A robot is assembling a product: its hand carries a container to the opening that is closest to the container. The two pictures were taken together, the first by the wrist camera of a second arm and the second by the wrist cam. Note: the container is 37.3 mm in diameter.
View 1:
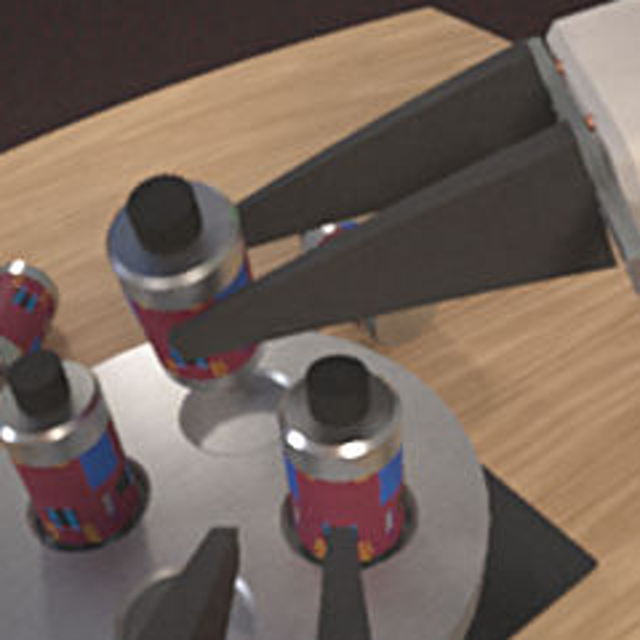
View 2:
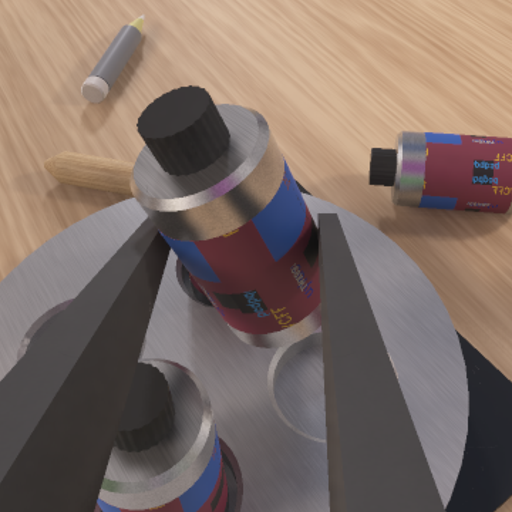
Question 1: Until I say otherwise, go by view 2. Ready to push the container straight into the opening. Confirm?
No. Tilt the container's upper end 19° right, pivoting on its lower end. Shift the container 16.9 mm right. Then guide it straight in.

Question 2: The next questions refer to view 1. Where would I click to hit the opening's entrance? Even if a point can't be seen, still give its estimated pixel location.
(238, 409)

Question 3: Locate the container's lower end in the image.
(212, 343)

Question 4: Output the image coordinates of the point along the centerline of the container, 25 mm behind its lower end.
(197, 304)

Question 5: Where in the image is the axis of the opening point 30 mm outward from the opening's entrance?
(227, 351)

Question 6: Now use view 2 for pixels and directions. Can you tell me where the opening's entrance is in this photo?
(332, 379)

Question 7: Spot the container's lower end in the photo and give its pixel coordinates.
(284, 298)

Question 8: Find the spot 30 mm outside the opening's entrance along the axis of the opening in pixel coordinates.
(336, 334)

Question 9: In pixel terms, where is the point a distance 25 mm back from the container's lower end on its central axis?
(254, 248)

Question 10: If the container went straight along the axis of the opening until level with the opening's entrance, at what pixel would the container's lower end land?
(286, 377)

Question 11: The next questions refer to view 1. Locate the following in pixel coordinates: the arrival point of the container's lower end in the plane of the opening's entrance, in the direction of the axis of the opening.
(234, 441)

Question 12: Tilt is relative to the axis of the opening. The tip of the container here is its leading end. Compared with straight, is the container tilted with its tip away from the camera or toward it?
It's tilted with its tip away from the camera.
